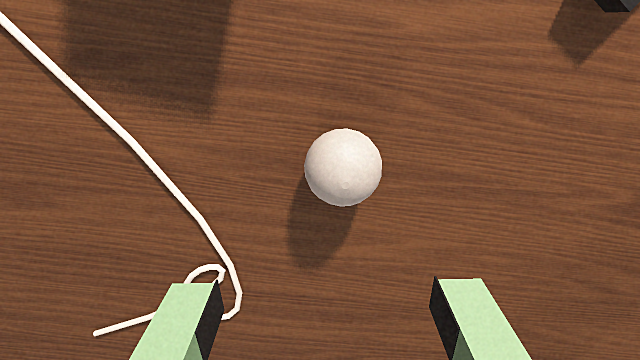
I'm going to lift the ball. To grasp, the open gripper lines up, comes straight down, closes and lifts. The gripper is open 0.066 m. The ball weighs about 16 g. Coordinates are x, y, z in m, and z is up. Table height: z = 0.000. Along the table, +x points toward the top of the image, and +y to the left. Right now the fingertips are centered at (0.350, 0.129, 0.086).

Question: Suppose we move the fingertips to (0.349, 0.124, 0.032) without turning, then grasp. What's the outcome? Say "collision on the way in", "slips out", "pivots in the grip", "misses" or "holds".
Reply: slips out

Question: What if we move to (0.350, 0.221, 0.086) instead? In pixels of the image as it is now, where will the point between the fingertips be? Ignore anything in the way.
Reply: (34, 292)
